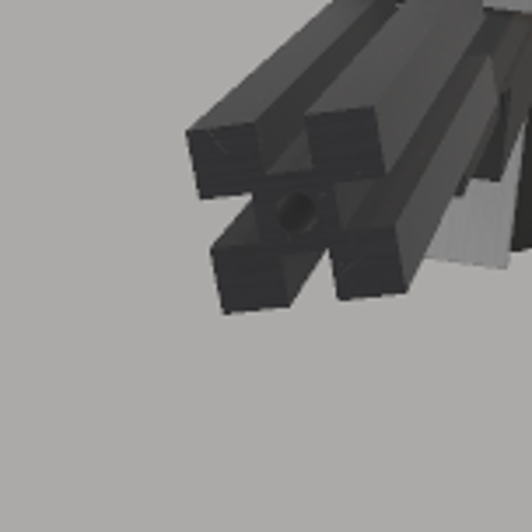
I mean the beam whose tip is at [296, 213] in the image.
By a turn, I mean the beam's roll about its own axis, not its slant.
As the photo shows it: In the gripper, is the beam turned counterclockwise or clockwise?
counterclockwise

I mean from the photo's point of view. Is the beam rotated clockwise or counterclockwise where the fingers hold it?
counterclockwise

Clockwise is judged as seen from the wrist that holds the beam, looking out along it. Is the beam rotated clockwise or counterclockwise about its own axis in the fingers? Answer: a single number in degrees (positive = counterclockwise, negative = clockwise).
-15

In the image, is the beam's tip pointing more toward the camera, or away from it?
toward
